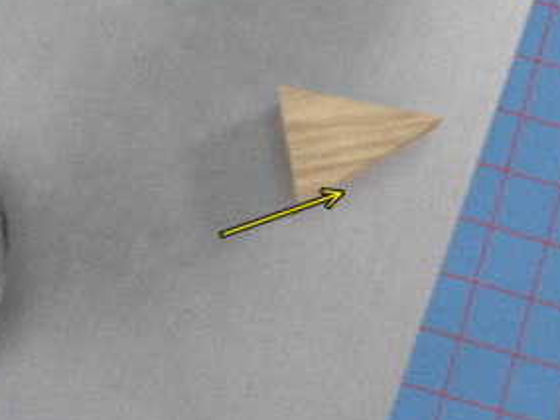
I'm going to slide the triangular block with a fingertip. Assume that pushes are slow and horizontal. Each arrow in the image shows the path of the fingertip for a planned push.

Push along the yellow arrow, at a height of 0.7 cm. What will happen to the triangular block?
It slides, and turns counterclockwise by about 45° (seen from above).

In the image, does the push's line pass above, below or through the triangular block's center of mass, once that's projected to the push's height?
Below it

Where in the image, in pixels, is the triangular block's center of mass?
(337, 142)

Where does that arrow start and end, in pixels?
From (222, 234) to (340, 193)
